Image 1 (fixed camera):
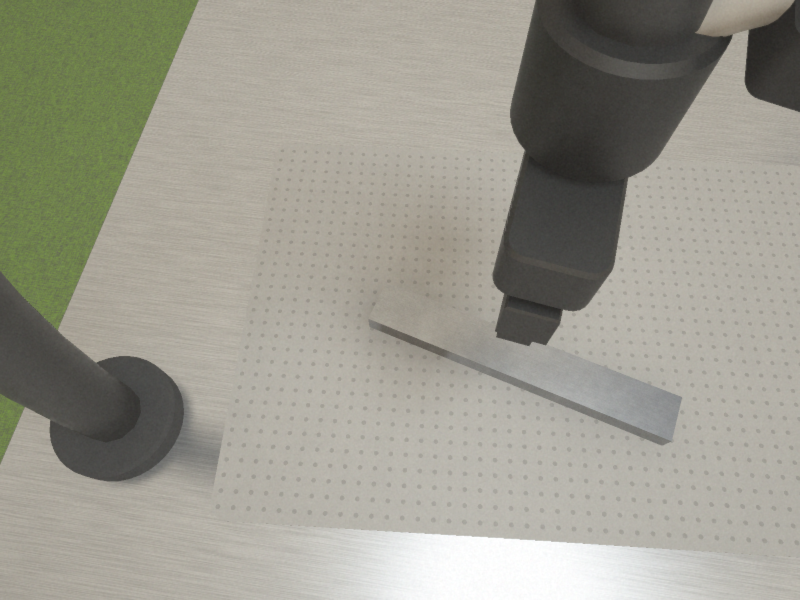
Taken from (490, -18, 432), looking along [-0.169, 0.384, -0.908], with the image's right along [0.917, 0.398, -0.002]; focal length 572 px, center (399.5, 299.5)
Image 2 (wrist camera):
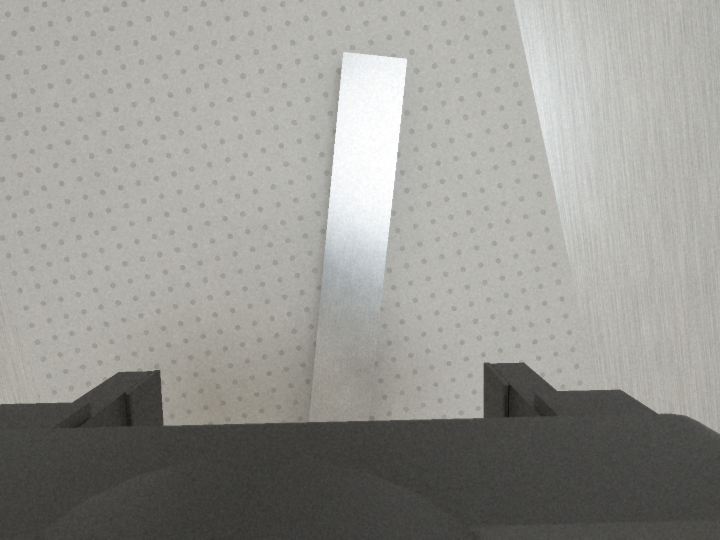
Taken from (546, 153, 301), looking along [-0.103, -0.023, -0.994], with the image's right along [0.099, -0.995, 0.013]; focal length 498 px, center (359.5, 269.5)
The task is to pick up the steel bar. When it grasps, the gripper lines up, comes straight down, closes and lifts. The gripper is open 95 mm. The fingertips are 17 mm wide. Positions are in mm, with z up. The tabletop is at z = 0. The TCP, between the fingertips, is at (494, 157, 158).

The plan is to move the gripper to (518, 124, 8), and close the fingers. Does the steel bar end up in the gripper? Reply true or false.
true

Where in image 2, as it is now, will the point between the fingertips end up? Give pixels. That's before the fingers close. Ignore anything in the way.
(397, 270)

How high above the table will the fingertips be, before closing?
8 mm
